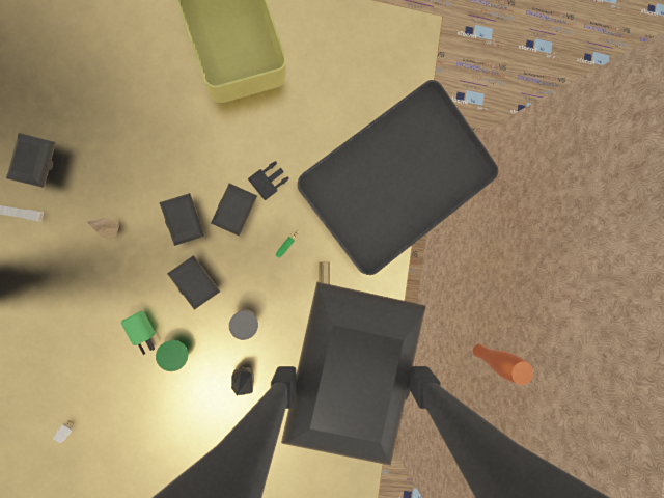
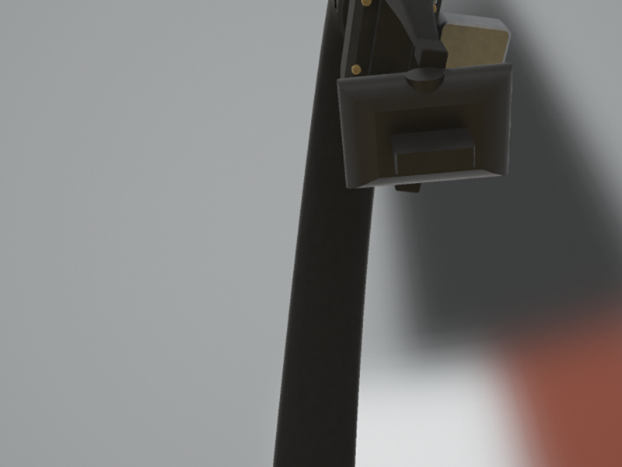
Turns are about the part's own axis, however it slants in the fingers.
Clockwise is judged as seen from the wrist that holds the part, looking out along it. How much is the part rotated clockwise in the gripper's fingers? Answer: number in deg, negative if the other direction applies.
+13
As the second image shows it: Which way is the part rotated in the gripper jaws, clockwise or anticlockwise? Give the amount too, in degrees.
anticlockwise, 13 deg
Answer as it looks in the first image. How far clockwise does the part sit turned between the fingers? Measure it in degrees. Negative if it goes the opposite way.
+13
